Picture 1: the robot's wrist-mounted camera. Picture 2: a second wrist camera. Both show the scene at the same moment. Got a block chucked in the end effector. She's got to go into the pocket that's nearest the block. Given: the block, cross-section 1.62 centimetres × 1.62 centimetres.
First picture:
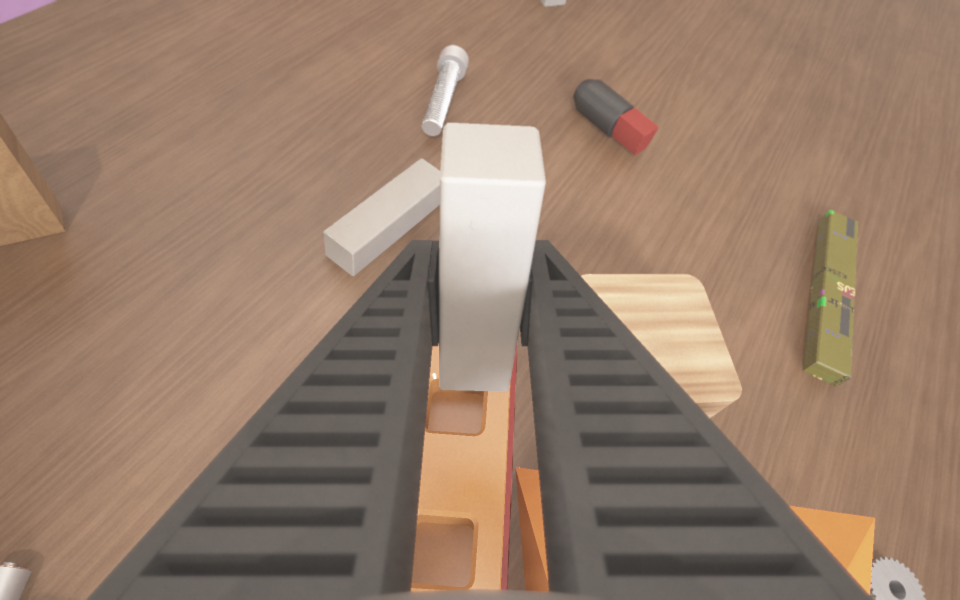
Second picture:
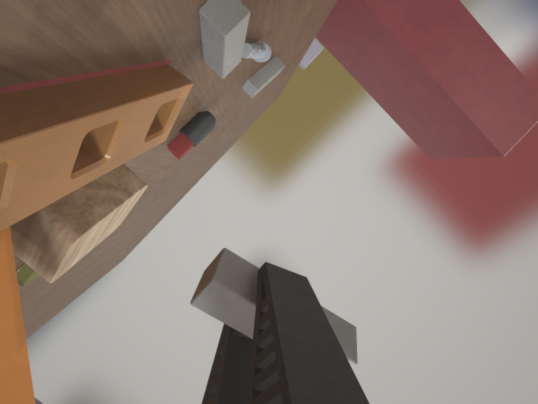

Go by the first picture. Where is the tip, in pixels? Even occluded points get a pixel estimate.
(474, 362)
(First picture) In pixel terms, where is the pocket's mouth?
(455, 403)
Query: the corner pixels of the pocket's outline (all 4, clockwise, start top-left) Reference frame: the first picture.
(430, 376), (484, 380), (480, 432), (423, 428)
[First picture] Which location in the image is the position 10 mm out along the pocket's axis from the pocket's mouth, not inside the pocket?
(454, 391)
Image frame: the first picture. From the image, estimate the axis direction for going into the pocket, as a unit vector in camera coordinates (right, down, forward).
[-0.01, 0.55, 0.84]
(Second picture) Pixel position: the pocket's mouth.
(98, 148)
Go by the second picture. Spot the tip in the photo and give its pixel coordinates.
(207, 274)
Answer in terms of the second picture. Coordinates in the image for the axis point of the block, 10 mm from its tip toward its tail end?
(231, 289)
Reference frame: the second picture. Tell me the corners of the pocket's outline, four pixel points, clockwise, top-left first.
(87, 134), (122, 121), (107, 160), (72, 177)
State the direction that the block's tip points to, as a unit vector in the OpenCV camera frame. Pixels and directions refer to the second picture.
[-0.82, -0.54, -0.19]
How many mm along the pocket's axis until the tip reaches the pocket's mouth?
56.7 mm
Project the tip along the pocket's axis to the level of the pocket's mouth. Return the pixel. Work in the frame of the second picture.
(65, 177)
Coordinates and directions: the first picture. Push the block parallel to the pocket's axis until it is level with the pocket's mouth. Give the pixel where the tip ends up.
(474, 442)
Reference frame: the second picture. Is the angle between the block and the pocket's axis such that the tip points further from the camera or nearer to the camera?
nearer
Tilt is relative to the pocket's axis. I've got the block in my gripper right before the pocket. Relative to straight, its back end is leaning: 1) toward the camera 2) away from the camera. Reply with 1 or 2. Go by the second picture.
2
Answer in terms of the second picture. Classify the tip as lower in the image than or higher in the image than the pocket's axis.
lower
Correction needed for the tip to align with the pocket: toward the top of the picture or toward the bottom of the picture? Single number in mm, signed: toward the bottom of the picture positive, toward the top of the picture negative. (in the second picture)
-14.0
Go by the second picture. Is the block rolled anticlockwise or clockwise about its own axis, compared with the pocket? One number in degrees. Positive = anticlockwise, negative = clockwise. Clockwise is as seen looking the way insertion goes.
+4
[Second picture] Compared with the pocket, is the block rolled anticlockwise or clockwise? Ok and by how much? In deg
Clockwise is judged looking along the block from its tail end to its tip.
4° anticlockwise
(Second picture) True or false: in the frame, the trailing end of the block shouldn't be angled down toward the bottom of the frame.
False
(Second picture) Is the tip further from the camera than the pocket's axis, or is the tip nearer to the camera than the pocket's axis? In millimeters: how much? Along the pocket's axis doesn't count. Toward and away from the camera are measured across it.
4.8 mm nearer
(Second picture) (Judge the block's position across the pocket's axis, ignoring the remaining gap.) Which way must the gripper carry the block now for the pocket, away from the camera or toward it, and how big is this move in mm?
Away from the camera, 4.8 mm.
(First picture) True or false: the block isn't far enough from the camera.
True
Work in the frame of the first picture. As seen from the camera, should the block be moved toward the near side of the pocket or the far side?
far
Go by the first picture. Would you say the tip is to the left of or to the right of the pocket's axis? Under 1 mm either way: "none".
right
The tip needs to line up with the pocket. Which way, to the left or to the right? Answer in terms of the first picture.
left
